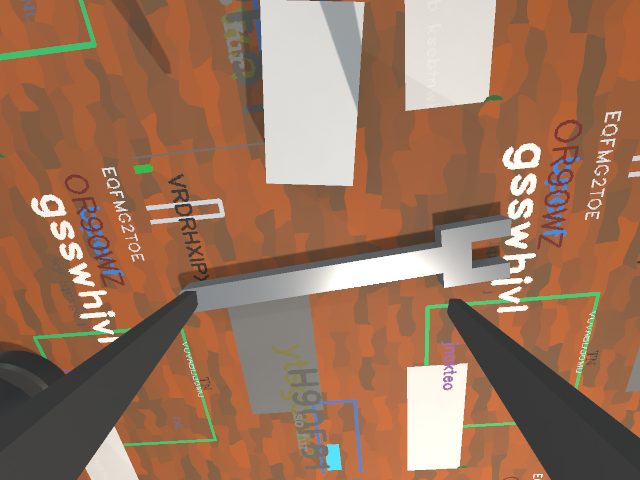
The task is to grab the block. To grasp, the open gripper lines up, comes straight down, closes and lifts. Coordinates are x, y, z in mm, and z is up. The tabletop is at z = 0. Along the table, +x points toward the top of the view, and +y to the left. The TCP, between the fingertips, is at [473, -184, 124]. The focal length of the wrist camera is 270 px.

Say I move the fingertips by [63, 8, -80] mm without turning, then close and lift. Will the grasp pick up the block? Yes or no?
Yes
